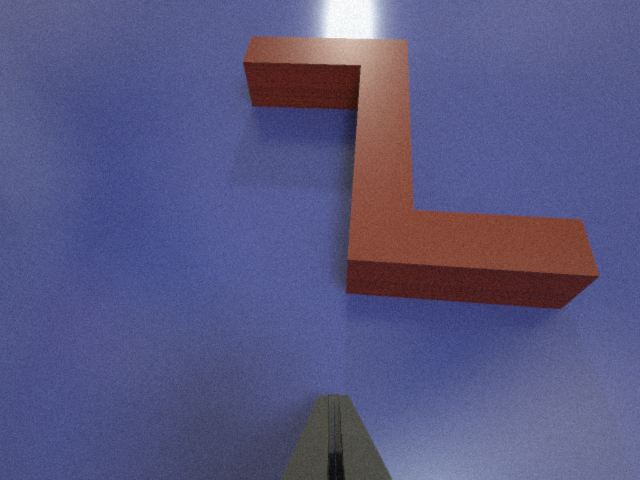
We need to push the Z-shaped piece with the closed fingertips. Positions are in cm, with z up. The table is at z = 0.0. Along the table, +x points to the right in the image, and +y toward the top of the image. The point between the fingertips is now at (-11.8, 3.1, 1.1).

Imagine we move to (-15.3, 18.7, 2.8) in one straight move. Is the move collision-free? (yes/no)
yes
